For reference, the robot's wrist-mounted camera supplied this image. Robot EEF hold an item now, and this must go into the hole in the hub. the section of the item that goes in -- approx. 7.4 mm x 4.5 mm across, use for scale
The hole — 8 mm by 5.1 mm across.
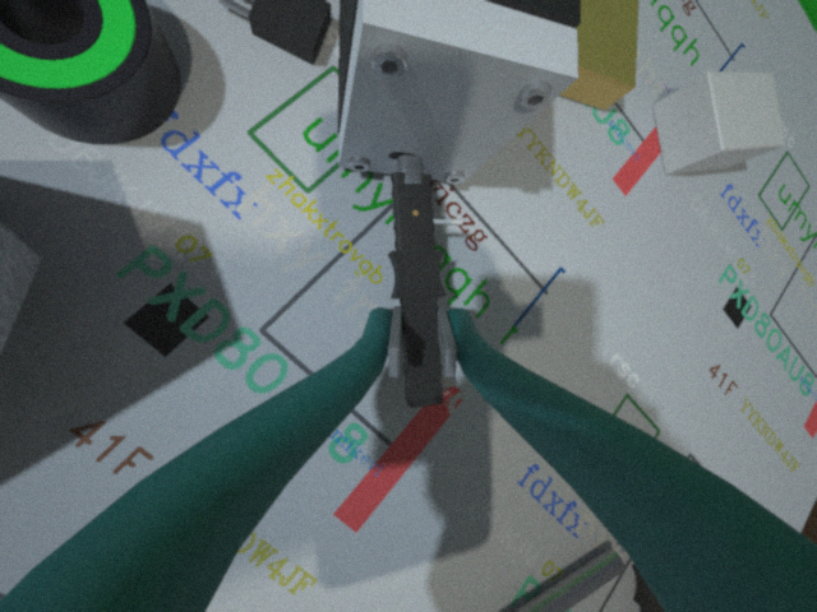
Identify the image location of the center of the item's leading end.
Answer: (409,158)

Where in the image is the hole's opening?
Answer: (402,157)

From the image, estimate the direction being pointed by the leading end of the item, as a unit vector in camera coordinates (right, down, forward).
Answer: [-0.06, -1.00, 0.02]

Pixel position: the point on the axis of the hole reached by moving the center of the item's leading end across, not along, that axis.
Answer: (402,158)

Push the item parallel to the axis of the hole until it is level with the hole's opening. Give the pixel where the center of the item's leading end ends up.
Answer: (409,157)

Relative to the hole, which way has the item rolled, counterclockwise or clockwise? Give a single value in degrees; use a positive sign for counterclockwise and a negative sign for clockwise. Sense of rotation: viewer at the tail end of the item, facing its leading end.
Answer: 0

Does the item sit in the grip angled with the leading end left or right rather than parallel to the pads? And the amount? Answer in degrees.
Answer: left, 4°

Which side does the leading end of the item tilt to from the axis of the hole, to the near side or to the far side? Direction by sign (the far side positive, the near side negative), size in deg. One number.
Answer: -1

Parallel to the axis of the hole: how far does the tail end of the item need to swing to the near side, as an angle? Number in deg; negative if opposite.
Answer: +1

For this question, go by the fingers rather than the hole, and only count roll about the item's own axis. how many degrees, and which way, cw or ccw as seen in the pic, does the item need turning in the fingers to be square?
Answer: 17° ccw

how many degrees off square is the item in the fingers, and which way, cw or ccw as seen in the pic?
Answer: 17° cw

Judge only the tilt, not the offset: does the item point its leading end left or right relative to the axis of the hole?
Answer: left

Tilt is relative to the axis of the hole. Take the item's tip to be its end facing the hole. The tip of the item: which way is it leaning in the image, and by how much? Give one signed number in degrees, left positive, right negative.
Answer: 4°
